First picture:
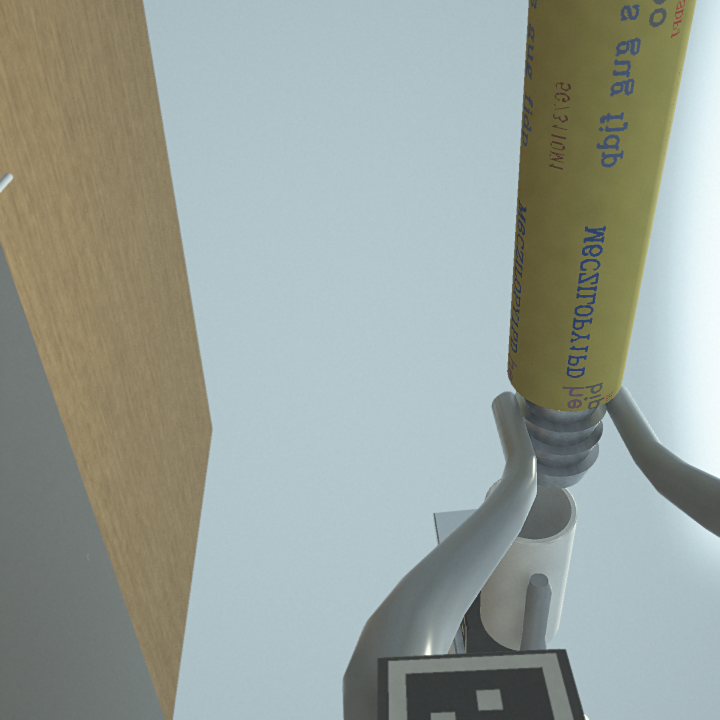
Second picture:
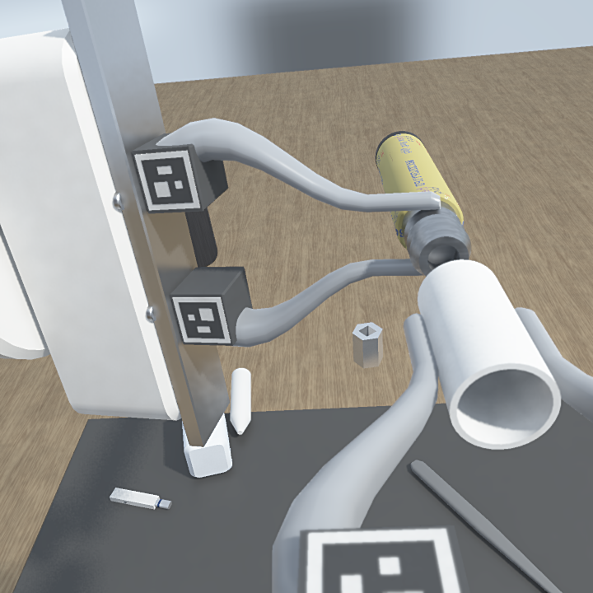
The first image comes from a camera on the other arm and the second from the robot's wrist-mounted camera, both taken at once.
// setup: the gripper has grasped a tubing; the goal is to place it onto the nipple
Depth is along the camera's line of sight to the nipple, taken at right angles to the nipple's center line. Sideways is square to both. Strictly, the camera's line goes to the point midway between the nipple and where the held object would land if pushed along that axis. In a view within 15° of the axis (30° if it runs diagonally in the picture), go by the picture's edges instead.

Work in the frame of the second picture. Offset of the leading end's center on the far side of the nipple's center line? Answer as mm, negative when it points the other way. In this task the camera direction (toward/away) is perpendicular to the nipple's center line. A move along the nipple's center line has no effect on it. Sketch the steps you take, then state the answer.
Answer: The second picture: leading end at [458, 296], nipple at [443, 259]
The first picture: leading end at [530, 506], nipple at [552, 463]
Let g be the gap along the axis, d the offset away from the second picture's camera, and s the offset to the right in the second picture
s ≈ -0.2 mm
In the second picture it looks 8.4 mm out along the axis: 0.45 g + 0.89 d = 8.4
In the first picture it looks 8.6 mm out along the axis: 0.67 g - 0.02 d - 0.74 s = 8.6
Solving: g = 12.7 mm, d = 3.0 mm
Answer: +3.0
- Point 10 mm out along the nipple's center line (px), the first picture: [548, 499]
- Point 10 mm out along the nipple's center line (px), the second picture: [451, 278]
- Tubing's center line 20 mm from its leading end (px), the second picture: [479, 346]
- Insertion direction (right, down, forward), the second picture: [0.04, -0.47, 0.88]
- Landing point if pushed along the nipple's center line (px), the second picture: [447, 270]
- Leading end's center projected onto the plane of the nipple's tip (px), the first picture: [534, 461]
